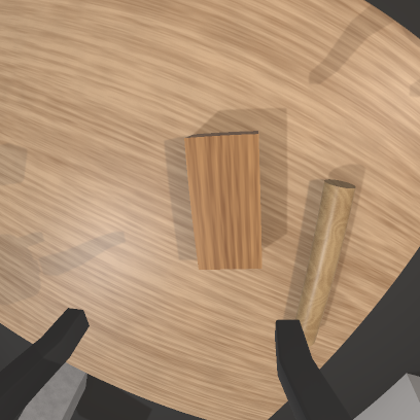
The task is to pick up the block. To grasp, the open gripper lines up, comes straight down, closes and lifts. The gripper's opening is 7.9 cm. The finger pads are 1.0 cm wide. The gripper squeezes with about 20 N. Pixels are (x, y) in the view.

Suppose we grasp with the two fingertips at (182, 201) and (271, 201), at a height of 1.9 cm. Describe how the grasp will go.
It's held firmly, and lifts cleanly.
